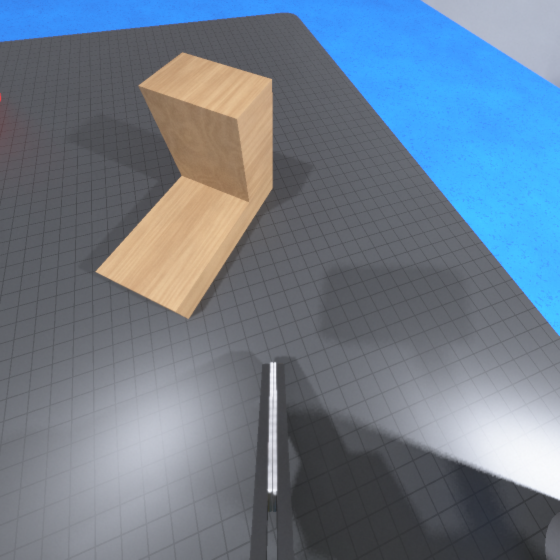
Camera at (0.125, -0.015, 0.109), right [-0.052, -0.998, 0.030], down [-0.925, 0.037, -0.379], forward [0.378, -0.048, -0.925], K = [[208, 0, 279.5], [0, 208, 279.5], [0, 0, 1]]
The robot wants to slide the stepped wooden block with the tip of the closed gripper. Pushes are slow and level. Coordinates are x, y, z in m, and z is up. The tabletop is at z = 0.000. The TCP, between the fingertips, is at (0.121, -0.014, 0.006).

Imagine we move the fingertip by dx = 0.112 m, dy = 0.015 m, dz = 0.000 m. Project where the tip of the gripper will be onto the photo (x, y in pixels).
(242, 188)

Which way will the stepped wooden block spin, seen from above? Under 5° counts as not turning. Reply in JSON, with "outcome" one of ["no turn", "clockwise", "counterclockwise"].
{"outcome": "counterclockwise"}

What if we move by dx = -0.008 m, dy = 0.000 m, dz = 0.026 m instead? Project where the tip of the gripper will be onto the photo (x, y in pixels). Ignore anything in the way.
(274, 402)
